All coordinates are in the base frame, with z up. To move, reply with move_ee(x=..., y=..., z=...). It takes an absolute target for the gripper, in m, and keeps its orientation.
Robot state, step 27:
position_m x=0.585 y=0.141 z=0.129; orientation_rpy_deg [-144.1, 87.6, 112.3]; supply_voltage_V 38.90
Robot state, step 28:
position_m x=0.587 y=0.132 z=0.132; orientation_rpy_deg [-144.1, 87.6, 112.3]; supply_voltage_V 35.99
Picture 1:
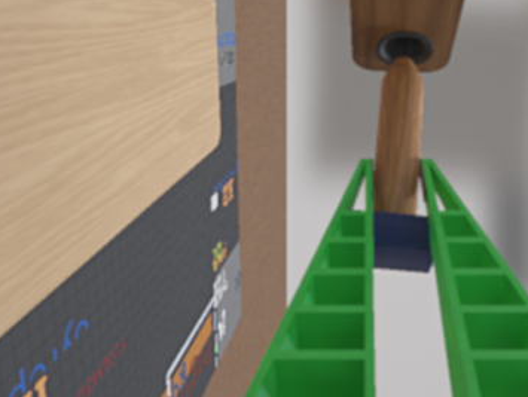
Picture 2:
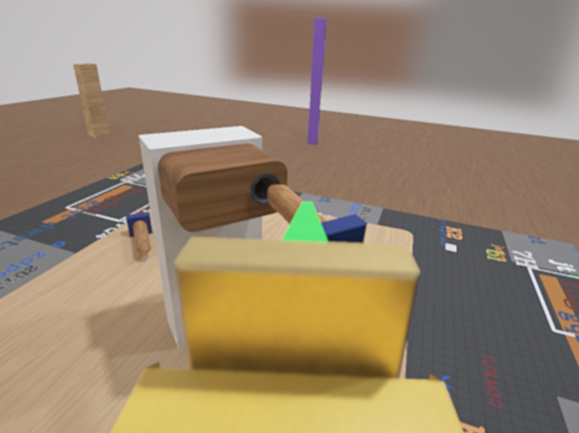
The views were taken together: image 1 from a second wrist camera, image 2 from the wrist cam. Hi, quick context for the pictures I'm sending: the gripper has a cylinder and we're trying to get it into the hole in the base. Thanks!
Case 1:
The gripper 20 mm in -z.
move_ee(x=0.587, y=0.132, z=0.112)
